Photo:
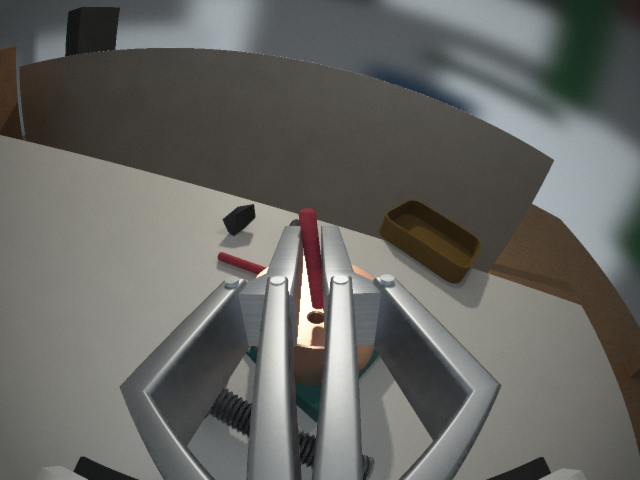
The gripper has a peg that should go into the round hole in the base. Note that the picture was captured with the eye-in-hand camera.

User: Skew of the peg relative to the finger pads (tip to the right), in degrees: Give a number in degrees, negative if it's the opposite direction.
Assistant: 5
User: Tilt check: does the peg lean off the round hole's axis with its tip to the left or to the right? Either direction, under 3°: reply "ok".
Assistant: Right
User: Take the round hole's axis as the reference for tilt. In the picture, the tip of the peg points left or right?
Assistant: right
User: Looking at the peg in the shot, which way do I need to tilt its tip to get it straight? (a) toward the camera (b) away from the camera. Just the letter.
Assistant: b
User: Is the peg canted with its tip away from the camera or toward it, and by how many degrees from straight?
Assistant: Tip toward the camera, 4°
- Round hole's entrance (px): (316, 317)
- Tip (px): (319, 306)
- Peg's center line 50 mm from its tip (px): (308, 224)
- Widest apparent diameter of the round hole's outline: 16 px
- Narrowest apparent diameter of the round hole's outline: 11 px
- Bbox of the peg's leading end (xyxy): [314, 303, 324, 309]
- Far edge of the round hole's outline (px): (316, 311)
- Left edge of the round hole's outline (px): (308, 316)
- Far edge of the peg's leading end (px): (319, 303)
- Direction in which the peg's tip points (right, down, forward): [0.10, 0.90, 0.41]
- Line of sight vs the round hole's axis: 45°
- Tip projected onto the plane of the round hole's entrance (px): (318, 317)
